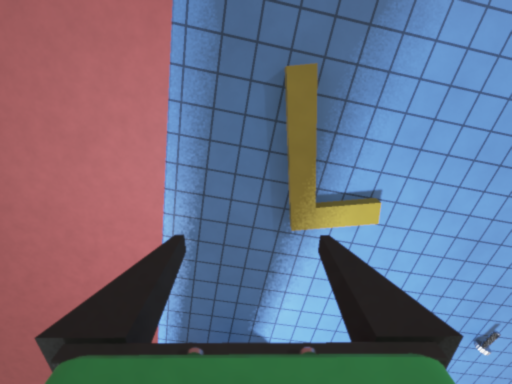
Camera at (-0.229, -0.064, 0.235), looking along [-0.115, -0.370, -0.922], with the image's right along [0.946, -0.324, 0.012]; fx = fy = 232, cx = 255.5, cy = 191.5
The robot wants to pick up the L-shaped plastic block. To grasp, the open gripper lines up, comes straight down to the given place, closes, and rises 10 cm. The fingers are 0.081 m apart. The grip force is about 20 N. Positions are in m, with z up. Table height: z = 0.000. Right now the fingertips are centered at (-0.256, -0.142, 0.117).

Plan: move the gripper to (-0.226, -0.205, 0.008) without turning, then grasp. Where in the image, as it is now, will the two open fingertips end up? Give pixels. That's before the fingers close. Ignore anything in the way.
(260, 222) and (332, 222)

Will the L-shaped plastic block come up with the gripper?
No
